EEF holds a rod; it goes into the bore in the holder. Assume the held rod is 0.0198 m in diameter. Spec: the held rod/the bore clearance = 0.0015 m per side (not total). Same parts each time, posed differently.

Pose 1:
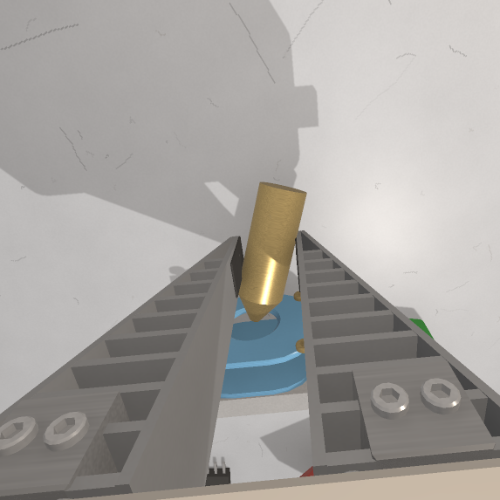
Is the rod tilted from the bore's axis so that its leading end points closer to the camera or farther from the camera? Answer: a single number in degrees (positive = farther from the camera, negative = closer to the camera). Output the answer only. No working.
-7
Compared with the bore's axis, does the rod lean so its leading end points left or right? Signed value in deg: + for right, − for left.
-19
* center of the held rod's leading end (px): [254, 319]

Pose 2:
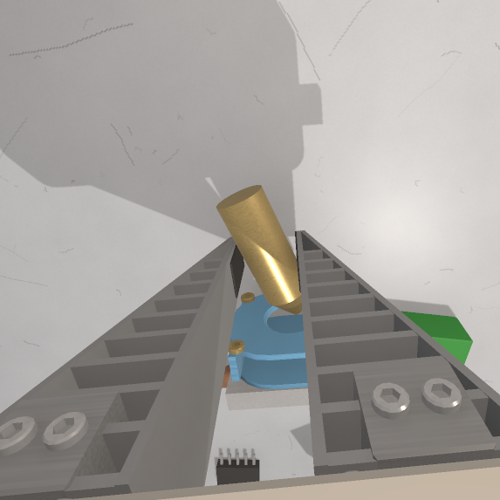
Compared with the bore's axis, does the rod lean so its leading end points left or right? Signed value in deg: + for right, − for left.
18
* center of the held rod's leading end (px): [297, 311]

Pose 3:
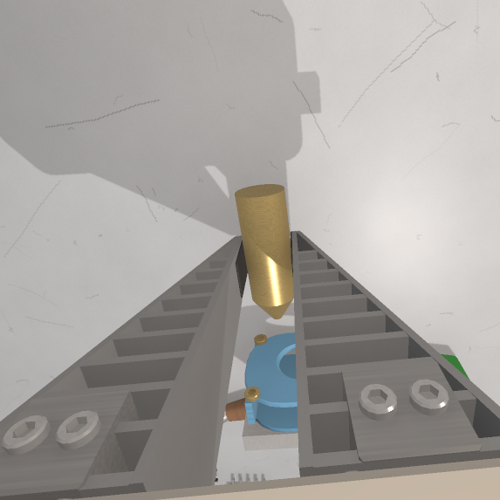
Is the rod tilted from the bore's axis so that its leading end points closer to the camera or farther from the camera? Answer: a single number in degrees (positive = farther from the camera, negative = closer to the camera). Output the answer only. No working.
-1
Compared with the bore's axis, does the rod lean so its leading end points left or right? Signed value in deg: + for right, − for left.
1
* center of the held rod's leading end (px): [277, 316]

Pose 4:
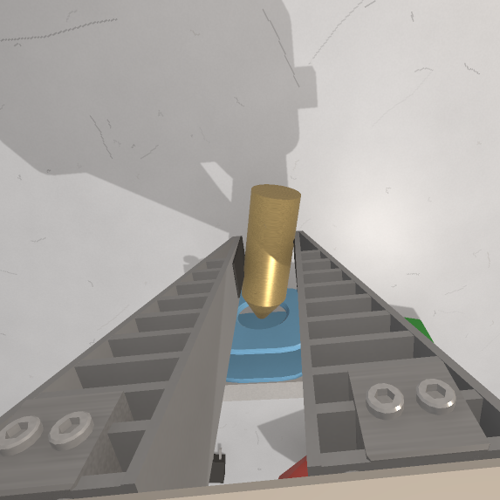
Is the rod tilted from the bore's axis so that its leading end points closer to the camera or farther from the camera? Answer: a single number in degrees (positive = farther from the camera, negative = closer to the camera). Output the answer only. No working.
1
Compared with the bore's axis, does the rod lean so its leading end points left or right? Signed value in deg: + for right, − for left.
-9
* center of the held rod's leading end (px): [261, 315]
